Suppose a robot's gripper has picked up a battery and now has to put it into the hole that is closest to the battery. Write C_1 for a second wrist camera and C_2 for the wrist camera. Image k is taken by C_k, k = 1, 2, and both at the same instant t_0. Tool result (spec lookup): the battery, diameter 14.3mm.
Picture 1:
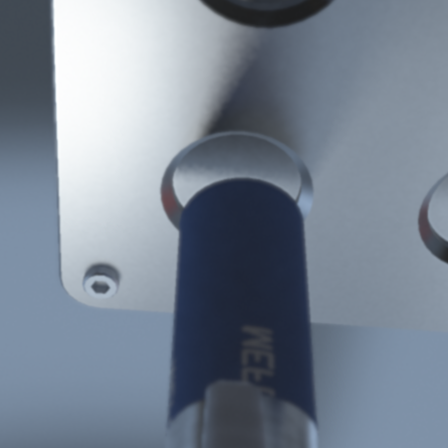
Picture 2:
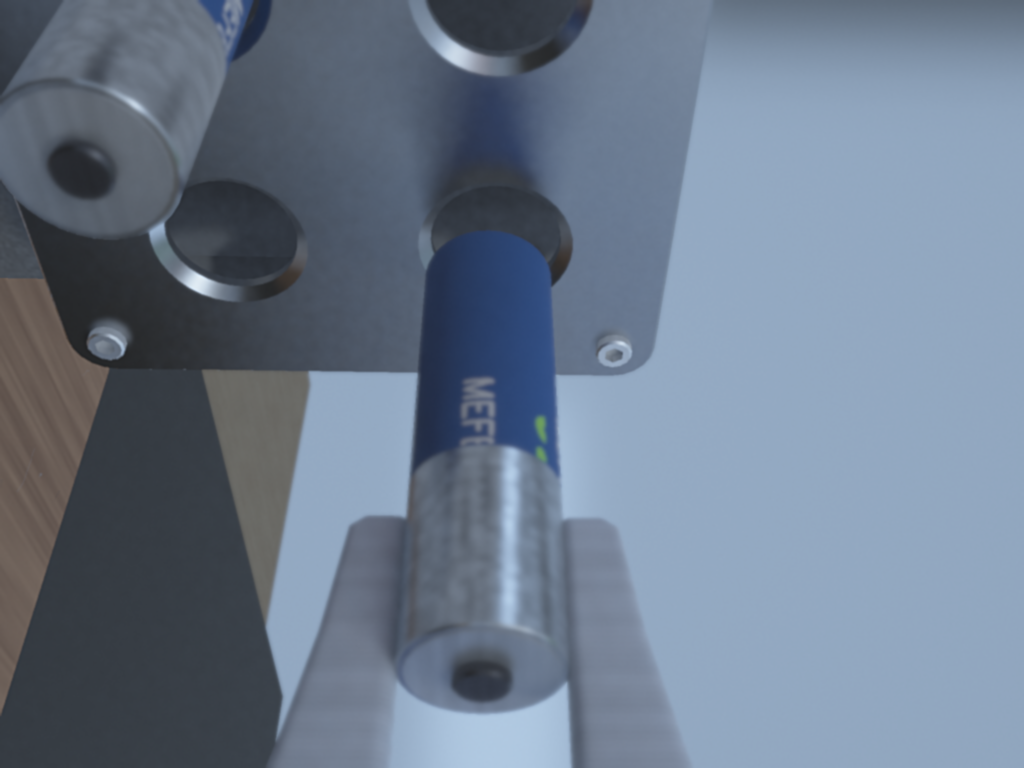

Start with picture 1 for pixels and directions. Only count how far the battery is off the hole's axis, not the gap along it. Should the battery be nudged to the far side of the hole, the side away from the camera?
Yes
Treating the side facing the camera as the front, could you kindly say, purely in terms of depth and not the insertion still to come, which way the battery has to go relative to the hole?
Toward the back
